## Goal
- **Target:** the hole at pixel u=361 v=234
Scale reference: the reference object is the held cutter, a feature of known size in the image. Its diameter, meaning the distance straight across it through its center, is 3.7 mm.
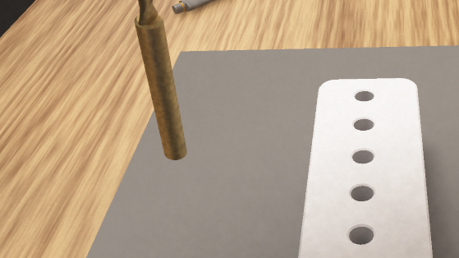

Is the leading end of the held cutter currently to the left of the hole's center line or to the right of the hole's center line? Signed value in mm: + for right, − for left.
-30

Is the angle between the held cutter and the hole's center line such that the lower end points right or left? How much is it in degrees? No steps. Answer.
left, 7.0°

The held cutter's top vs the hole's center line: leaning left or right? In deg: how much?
right, 7.0°

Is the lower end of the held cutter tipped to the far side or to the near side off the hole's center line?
far side

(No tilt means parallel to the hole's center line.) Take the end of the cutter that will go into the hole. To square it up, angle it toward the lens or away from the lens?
Toward the lens

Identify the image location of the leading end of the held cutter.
x=175, y=153

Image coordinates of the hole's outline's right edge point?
x=373, y=231

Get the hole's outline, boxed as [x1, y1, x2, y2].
[348, 225, 373, 243]

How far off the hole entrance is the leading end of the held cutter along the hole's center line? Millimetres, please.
21 mm

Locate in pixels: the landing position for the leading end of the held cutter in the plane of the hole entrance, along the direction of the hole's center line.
x=204, y=235

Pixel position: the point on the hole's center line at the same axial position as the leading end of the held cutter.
x=355, y=151
